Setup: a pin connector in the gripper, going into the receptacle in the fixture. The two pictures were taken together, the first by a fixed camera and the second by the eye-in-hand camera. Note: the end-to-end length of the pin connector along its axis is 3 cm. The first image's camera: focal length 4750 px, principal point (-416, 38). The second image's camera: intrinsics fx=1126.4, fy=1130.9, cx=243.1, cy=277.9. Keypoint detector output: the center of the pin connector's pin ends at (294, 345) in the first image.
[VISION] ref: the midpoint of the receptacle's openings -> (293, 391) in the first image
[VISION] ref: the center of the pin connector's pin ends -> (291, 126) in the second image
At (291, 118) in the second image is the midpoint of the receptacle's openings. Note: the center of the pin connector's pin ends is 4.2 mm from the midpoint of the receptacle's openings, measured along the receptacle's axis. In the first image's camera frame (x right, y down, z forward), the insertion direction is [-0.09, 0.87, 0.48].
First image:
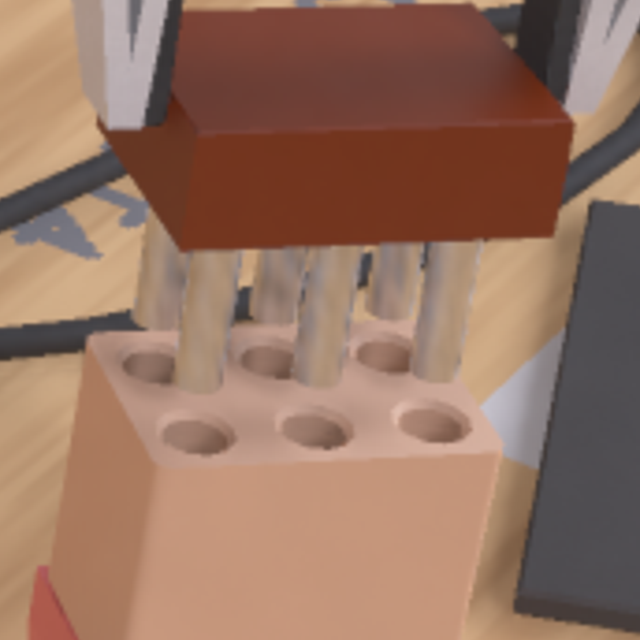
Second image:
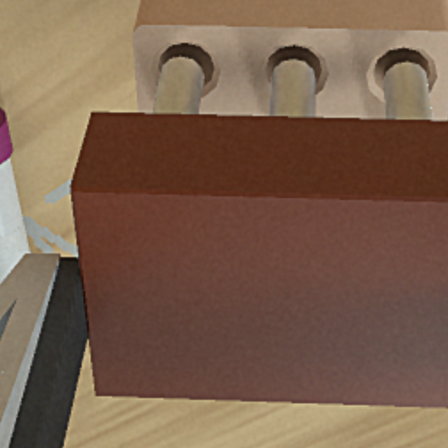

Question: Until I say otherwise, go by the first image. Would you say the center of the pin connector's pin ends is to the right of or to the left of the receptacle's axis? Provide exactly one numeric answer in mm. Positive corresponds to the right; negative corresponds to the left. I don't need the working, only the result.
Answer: -0.7

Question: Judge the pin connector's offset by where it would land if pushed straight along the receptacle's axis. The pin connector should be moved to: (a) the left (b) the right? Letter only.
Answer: b

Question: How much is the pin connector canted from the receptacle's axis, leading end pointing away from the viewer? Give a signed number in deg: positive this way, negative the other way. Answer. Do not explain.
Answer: -3

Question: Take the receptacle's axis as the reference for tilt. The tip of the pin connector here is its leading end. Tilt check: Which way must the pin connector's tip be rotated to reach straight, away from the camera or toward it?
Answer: The tip must be rotated 3° away from the camera.

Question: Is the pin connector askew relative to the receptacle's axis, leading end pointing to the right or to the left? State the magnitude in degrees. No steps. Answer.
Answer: 1° right

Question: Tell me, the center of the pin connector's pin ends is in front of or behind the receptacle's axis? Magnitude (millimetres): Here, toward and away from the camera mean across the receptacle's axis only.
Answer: 1.6 mm behind

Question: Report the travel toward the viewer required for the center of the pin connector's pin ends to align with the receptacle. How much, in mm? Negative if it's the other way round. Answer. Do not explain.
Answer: 1.6
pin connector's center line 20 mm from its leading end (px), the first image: (324, 162)
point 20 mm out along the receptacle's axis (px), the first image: (327, 214)
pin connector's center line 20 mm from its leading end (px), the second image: (288, 237)
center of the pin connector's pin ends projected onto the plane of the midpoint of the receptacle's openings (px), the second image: (292, 105)
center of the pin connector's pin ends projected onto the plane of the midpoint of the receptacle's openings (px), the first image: (287, 381)
